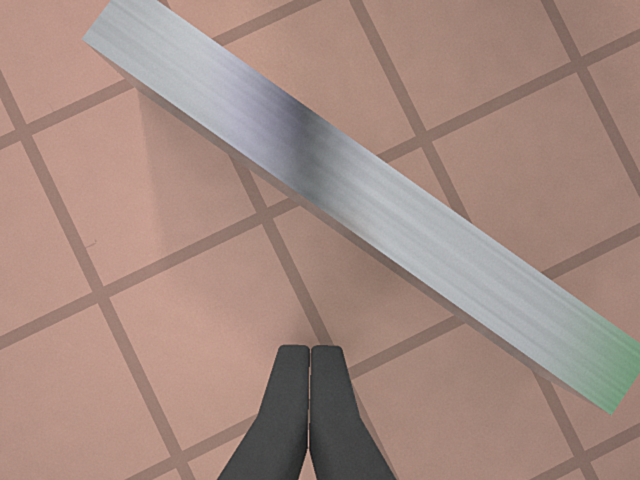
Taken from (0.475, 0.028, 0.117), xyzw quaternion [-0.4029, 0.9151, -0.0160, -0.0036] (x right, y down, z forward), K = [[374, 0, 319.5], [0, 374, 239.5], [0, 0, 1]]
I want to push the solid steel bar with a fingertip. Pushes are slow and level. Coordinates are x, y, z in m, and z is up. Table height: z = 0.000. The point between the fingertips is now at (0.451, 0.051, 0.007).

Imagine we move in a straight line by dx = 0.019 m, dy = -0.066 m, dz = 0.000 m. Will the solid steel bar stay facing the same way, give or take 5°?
No.
